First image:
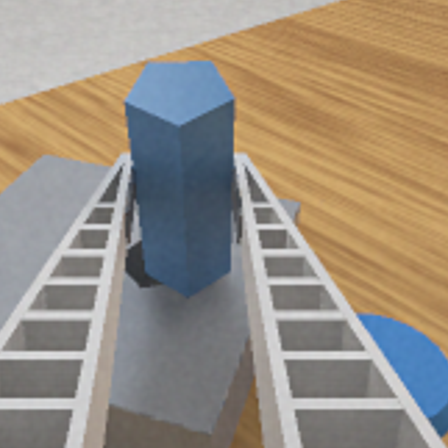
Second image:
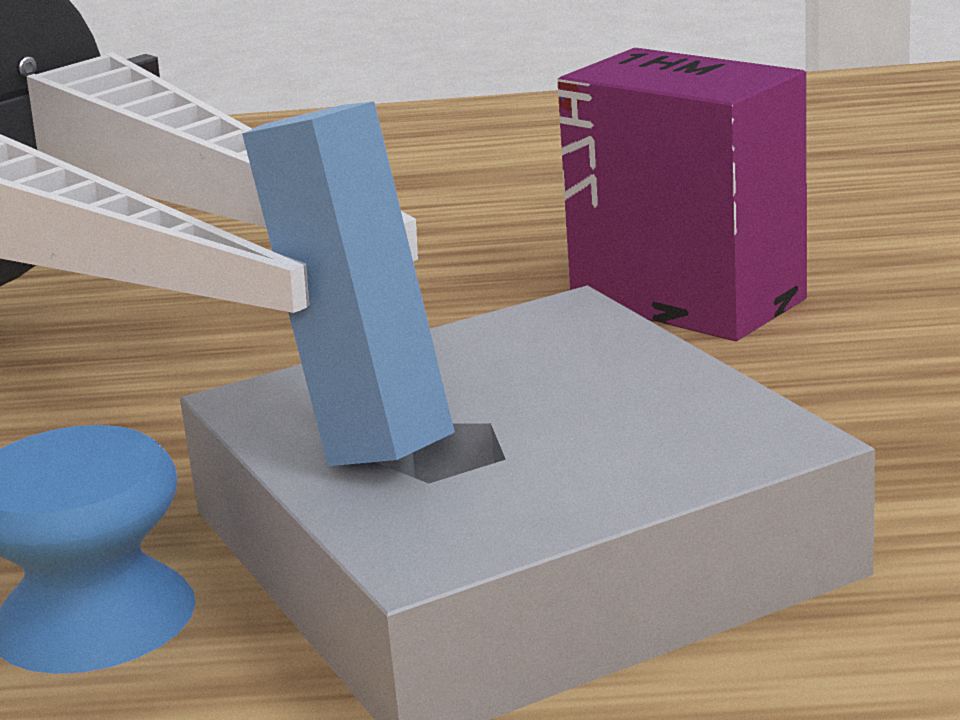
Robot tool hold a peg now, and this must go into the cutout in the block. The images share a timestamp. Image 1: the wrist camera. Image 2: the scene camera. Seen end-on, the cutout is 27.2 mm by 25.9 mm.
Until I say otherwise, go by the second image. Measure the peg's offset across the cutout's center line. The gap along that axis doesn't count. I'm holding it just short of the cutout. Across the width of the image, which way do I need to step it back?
To the right.
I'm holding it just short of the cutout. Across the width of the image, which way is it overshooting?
To the left.
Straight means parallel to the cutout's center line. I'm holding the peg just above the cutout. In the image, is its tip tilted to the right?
Yes
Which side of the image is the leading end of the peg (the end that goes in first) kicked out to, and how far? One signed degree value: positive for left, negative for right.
-8°
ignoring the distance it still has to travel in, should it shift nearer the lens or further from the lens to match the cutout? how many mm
further from the lens, 2.5 mm
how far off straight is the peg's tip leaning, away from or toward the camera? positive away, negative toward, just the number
-12°
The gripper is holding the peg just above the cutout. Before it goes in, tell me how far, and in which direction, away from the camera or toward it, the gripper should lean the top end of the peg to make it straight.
12 degrees, toward the camera
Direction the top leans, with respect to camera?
Away from the camera.
